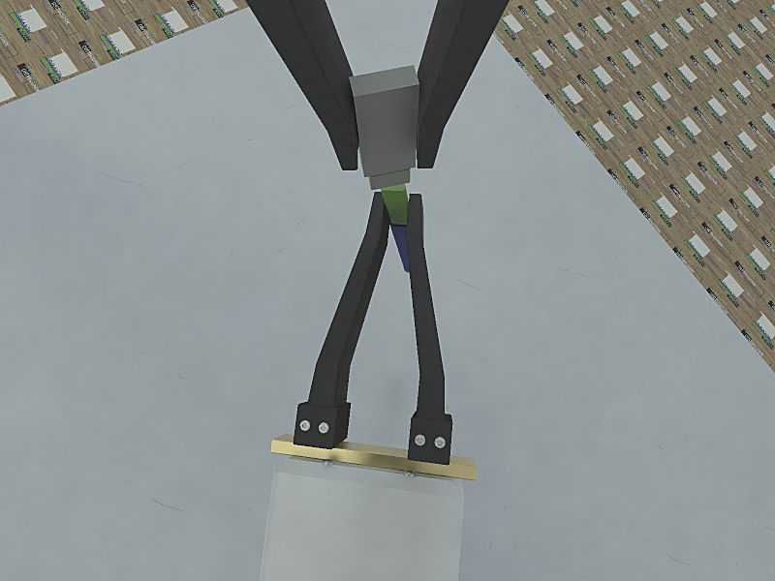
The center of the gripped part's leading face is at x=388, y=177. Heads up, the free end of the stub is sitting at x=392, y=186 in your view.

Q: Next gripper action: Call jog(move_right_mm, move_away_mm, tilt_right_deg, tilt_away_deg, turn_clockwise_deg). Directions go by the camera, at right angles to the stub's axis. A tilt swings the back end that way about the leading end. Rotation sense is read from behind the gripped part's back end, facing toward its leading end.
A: jog(0.8, 2.2, -7, -6, 17)
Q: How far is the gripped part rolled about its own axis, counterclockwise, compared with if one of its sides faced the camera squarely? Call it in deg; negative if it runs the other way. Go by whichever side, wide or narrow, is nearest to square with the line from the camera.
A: 10
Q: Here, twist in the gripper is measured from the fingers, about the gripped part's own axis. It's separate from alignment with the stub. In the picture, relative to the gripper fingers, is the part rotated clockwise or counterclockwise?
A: It's rotated counterclockwise.
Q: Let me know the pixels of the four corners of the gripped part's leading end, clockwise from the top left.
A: x=367, y=172, x=405, y=164, x=410, y=182, x=371, y=190
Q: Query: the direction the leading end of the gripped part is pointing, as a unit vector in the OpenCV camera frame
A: [0.03, 0.33, 0.94]
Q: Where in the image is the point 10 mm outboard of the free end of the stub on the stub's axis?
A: x=390, y=175
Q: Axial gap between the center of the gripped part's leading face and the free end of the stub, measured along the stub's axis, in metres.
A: 0.0130 m
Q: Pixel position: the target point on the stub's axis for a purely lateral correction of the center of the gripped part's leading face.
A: x=389, y=172
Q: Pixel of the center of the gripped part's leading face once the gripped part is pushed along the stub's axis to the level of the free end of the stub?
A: x=392, y=191
